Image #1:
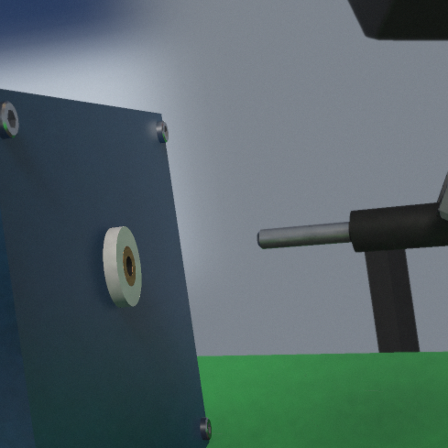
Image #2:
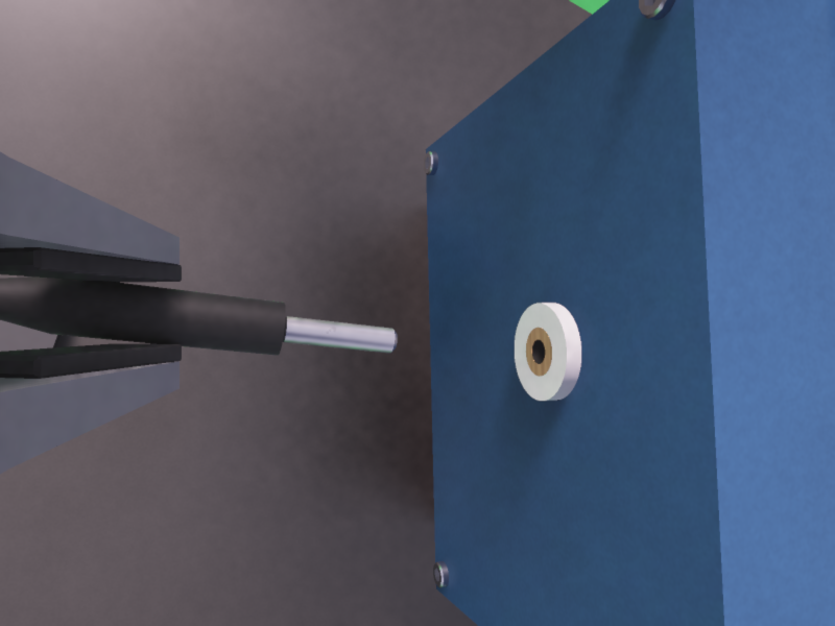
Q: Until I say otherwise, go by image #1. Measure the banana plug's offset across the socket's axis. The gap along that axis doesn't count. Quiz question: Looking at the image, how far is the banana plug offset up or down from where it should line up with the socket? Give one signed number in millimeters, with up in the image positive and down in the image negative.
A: +3 mm
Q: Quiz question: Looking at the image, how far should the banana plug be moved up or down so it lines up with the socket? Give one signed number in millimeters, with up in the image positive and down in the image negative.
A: -3 mm
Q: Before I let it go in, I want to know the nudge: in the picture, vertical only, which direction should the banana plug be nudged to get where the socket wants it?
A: Down
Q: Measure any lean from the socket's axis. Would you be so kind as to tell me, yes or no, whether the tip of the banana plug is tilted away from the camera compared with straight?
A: Yes
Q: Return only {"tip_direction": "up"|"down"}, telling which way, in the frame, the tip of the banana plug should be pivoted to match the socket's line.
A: {"tip_direction": "down"}
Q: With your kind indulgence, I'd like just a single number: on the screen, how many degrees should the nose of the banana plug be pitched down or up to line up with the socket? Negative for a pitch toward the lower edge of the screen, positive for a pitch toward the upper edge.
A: -2°
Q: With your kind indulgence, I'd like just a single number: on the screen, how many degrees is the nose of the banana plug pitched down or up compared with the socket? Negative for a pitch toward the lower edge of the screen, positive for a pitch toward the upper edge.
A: +2°
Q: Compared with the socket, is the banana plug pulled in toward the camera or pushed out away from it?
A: Pulled in
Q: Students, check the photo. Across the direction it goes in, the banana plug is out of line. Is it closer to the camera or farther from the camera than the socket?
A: Closer
